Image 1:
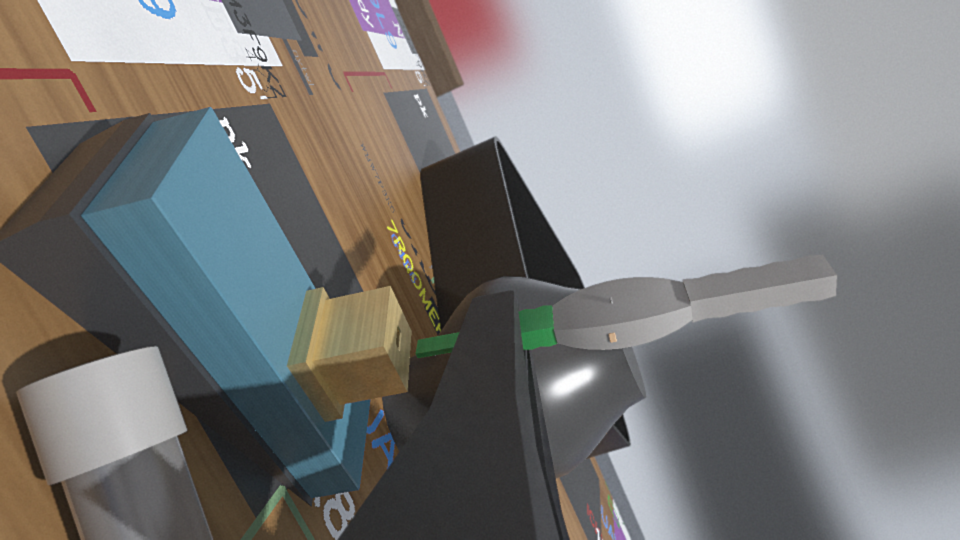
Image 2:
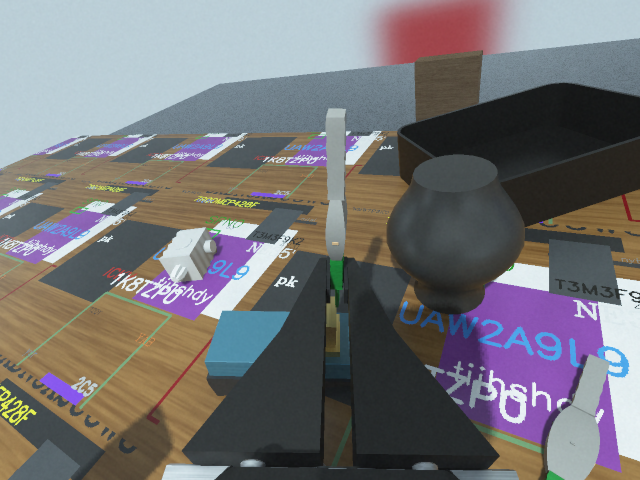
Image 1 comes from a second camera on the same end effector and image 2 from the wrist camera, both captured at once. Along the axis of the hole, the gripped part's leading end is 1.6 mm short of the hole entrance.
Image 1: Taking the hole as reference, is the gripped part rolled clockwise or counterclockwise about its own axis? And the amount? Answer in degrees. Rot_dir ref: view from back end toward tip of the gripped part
clockwise, 5°
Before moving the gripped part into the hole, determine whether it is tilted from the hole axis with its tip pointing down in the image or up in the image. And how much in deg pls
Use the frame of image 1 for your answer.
up, 1°
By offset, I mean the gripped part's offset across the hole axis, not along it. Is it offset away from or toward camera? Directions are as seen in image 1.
Away
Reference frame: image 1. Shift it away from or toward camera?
Toward
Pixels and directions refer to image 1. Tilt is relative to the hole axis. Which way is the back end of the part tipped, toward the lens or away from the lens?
Toward the lens
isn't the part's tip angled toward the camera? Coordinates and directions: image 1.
no
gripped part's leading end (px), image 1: [417, 348]
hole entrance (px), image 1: [398, 338]
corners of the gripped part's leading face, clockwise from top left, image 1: [417, 339], [420, 344], [417, 358], [415, 353]
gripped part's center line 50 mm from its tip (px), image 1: [649, 307]
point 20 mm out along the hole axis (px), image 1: [492, 318]
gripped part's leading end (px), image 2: [337, 303]
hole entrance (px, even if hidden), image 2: [320, 310]
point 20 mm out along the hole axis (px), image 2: [319, 278]
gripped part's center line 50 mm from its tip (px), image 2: [336, 212]
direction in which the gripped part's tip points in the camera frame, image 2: [0.03, 0.75, 0.66]
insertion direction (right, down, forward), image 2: [0.00, 0.79, 0.61]
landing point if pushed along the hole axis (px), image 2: [337, 305]
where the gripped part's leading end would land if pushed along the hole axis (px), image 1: [410, 350]
